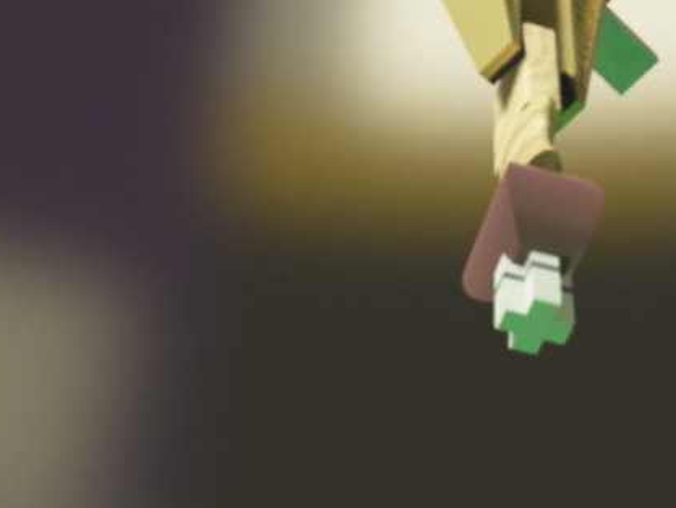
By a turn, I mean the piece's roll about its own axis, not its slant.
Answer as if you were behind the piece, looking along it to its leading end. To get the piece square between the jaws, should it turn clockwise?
No
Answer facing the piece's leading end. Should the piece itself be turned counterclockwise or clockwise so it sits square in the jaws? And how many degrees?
Clockwise, 27°
